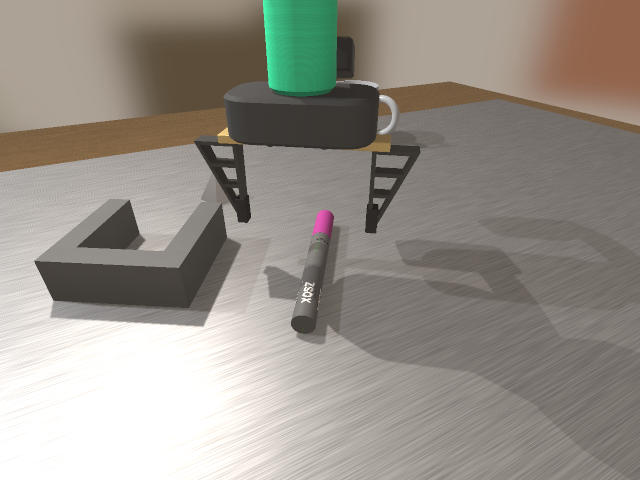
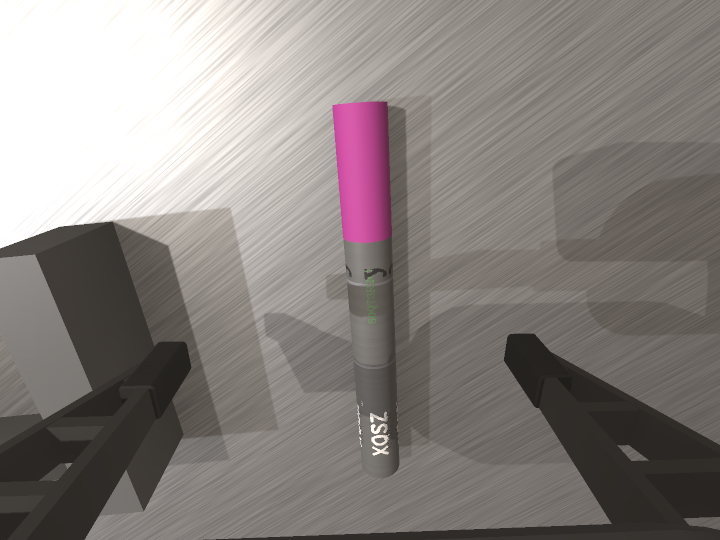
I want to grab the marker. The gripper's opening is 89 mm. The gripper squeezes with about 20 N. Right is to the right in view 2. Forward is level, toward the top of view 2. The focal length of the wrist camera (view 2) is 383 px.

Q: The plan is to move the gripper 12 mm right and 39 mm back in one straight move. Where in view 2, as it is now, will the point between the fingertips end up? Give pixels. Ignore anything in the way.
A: [388, 454]

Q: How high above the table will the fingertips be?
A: 37 mm

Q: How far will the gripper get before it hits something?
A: All the way
